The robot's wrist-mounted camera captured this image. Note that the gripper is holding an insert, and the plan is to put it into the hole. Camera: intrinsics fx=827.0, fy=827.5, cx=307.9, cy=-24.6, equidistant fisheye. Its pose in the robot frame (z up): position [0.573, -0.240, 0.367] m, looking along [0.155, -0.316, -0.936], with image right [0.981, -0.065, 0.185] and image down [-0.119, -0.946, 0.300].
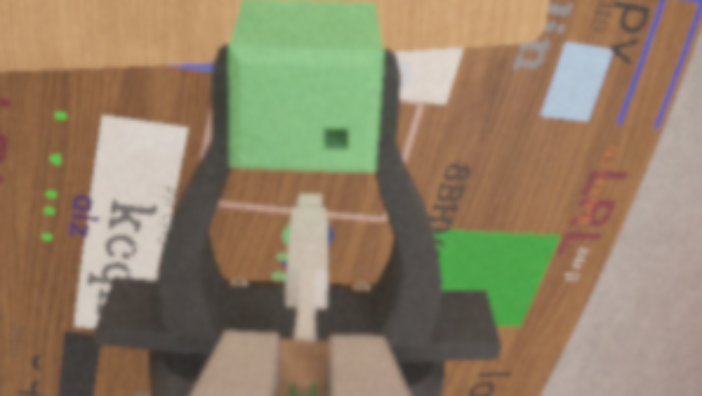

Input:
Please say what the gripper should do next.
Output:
Tilt the insert's rear end 11° away from the viewer, pivoting on its tip. Move the insert 5 mm to the right and 11 mm toward the viewer. Then slide it straight in.

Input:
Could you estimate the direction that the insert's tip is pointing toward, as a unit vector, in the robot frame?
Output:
[0.18, -0.19, -0.96]

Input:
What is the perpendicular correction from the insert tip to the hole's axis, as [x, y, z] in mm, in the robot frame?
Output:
[5.8, 10.7, 1.1]

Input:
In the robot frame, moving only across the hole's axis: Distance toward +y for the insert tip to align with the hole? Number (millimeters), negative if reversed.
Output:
11
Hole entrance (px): (336, 139)
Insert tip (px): (309, 204)
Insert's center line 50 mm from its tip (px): (304, 338)
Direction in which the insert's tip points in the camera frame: [0.01, -0.13, 0.99]
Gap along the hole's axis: 7 mm
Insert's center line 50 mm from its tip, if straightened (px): (303, 385)
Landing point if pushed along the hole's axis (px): (310, 185)
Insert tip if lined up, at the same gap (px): (336, 156)
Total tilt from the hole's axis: 11°
